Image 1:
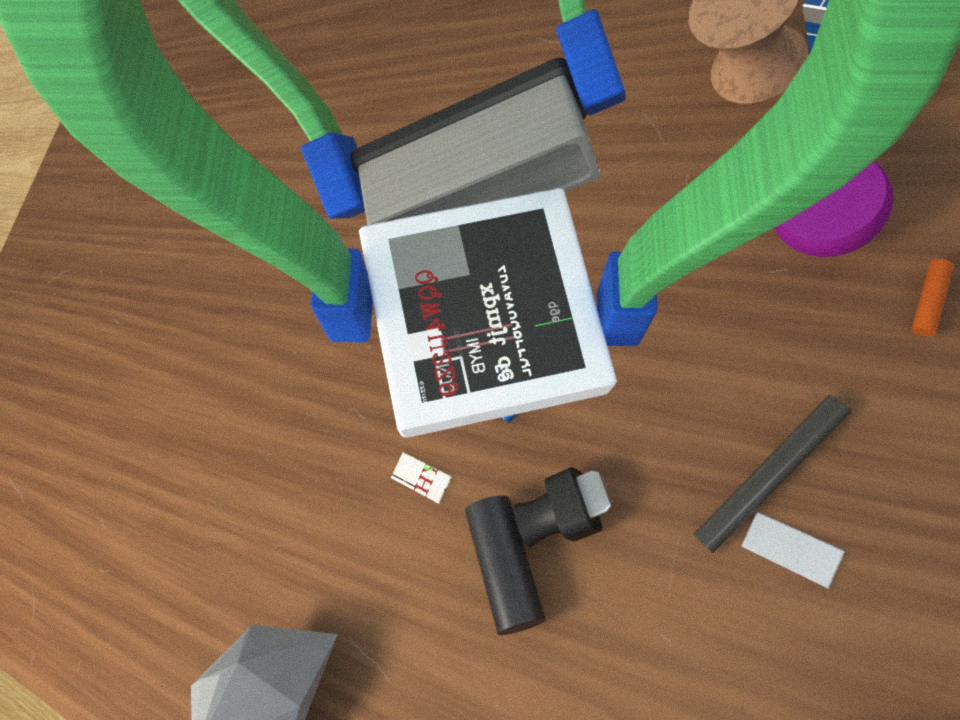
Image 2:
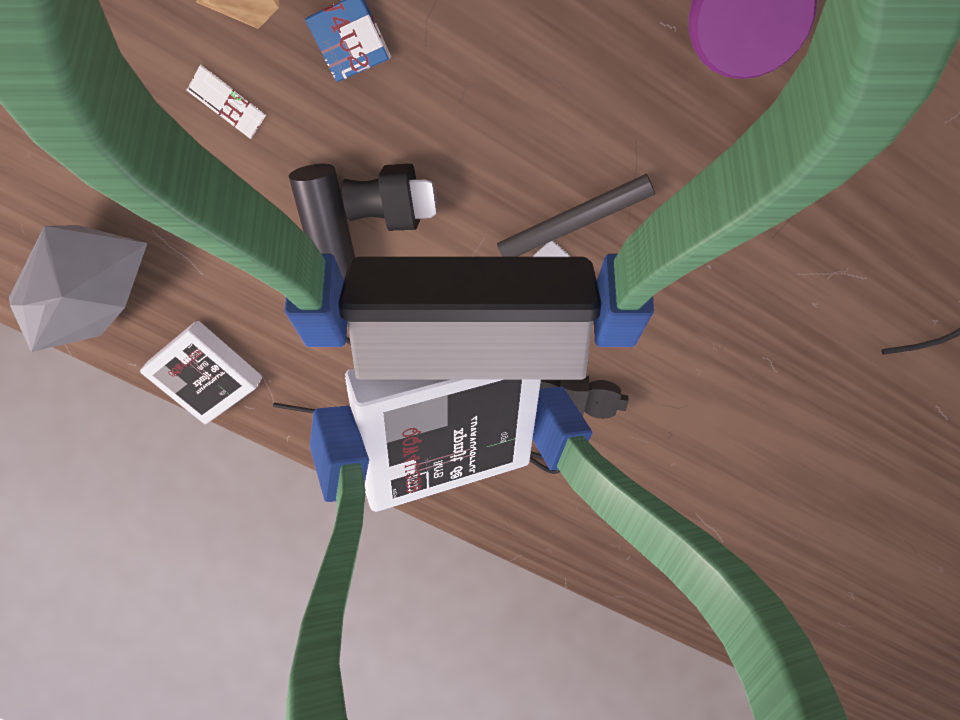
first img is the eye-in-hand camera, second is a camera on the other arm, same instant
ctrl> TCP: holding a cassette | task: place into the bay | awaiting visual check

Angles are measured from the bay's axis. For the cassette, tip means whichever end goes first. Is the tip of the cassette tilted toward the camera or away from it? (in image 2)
toward
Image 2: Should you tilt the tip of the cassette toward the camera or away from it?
away
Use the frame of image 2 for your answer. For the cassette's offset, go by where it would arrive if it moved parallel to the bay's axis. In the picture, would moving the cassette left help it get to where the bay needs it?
No
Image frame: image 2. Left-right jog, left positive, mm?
-7 mm
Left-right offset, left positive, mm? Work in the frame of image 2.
7 mm
